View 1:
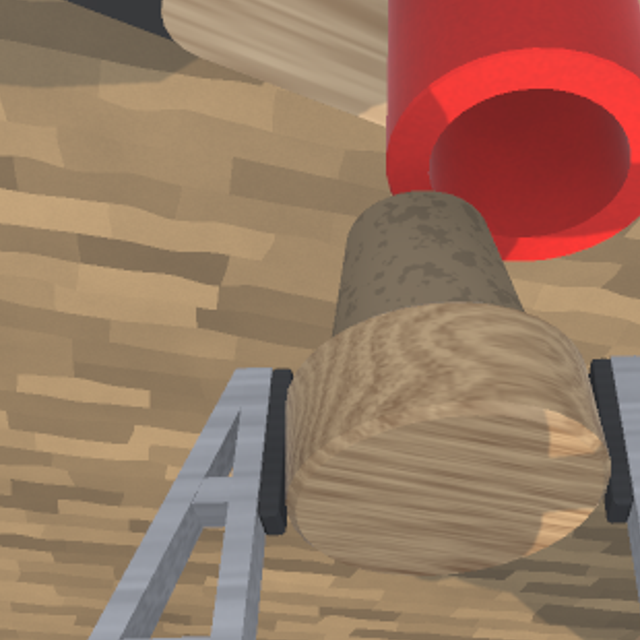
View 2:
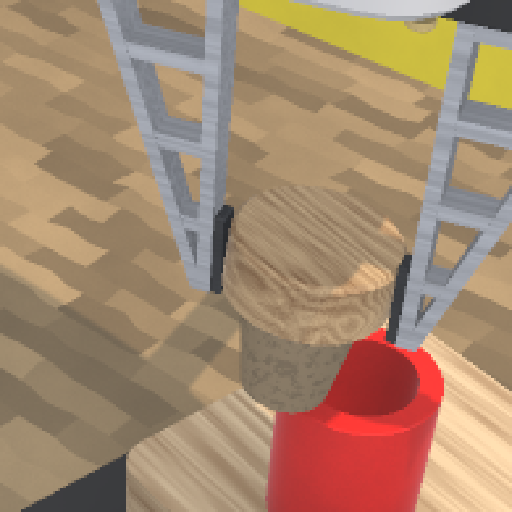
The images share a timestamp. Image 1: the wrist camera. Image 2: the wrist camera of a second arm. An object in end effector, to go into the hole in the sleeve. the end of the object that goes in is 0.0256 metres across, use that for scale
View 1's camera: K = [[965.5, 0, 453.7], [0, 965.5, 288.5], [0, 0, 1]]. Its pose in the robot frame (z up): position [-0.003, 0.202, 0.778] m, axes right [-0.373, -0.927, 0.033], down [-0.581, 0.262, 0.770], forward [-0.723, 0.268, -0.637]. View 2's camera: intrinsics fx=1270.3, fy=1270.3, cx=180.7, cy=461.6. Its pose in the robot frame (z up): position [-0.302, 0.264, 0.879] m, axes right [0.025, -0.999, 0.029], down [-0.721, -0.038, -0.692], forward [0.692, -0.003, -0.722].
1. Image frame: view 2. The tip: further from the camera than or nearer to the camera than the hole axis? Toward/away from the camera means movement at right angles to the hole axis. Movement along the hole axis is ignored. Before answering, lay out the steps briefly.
View 2: tip at [284, 382], hole at [362, 376]
View 1: tip at [418, 244], hole at [529, 169]
Let g be the gap along the axis, d the offset away from view 2's camera, and s the offset to the right in view 2
s ≈ -17.1 mm
In view 2 it looks -4.1 mm out along the axis: 0.75 g + 0.66 d + 0.03 s = -4.1
In view 1 it looks 8.2 mm out along the axis: 0.69 g - 0.72 d - 0.06 s = 8.2
Solving: g = 2.2 mm, d = -7.9 mm
Answer: Nearer
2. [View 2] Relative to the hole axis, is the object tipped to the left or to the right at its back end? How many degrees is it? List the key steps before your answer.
Tip at [284, 382]
30 mm back along its center line: [310, 275]
If it were straight, that would be at [296, 274]
The difference has a component of 13.4 px to the right
At about 4.88 px/mm, that's 13.4 / 4.88 = 2.7 mm
Its back end leans asin(2.7 / 30) = 5° that way, so its tip points to the left
Answer: Right, 5 deg
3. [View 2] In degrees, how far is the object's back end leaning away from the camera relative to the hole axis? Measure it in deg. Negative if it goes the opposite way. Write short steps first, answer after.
Tip at [284, 382]
30 mm back along its center line: [310, 275]
If it were straight, that would be at [296, 274]
The difference has a component of 1.8 px further from the camera
At about 3.0 px/mm, that's 1.8 / 3.0 = 0.6 mm
Its back end leans asin(0.6 / 30) = 1° that way, so its tip points nearer to the camera
Answer: 1
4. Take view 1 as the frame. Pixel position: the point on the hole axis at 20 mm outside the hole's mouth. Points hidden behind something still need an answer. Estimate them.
[543, 287]
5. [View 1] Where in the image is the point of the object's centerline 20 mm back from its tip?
[433, 359]
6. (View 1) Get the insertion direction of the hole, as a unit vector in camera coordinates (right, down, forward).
[-0.03, -0.77, 0.64]
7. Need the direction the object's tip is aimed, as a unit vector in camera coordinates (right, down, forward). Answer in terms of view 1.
[-0.12, -0.74, 0.66]
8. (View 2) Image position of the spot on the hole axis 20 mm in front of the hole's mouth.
[374, 307]
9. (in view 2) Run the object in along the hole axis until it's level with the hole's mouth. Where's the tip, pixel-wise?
[283, 389]
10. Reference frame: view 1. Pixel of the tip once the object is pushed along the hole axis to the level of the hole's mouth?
[417, 232]
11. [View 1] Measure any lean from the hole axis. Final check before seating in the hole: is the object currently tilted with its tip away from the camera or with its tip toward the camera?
It is tilted with its tip 2° away from the camera.
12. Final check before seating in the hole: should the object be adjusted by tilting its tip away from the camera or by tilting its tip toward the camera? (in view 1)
It should be adjusted by tilting its tip 2° toward the camera.
